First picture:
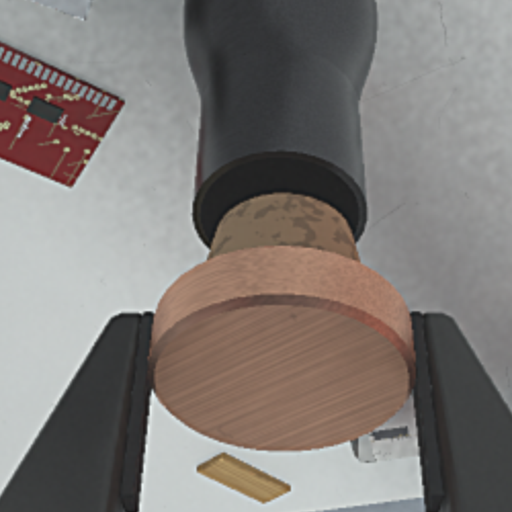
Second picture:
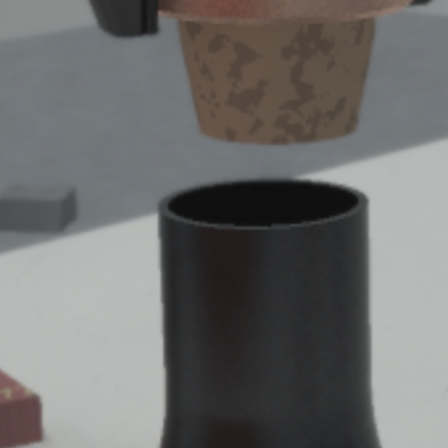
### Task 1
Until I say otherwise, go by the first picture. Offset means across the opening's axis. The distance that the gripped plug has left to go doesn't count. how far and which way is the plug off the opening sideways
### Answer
0.7 mm right
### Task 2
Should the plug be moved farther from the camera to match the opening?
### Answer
Yes
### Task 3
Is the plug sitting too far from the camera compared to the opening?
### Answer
No
